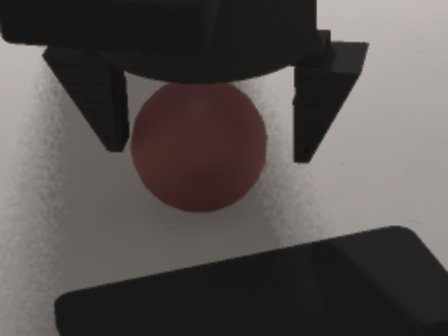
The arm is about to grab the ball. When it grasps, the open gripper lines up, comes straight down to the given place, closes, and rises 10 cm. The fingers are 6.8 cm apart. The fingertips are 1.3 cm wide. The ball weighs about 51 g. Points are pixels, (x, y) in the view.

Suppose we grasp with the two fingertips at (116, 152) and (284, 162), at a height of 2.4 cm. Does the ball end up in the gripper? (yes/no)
yes
